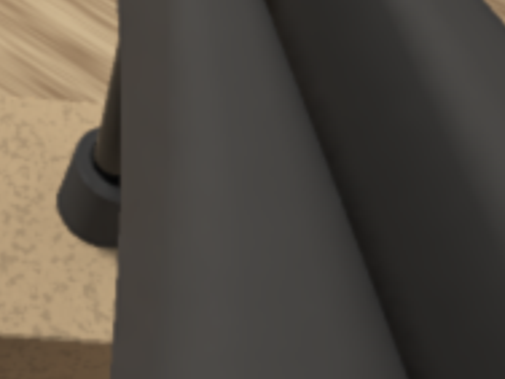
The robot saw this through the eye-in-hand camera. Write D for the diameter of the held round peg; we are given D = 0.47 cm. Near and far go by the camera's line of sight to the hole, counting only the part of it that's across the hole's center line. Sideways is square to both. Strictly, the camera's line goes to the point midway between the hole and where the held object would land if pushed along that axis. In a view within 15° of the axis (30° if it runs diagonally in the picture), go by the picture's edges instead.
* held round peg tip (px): (115,156)
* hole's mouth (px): (119,162)
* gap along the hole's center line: 2.7 mm
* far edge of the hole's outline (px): (127,142)
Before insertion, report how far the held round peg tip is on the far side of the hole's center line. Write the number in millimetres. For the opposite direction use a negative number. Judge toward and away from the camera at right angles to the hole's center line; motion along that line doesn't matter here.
-1.6
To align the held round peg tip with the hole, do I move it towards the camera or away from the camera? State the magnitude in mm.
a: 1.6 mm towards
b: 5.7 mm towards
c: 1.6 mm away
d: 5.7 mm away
c
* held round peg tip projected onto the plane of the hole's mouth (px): (110,170)
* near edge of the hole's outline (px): (111,181)
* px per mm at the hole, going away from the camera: 7.2
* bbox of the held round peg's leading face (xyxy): [94, 138, 137, 174]
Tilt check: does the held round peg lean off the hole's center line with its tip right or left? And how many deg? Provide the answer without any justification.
right, 6°
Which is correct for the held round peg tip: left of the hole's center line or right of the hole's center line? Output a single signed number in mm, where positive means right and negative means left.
-0.6
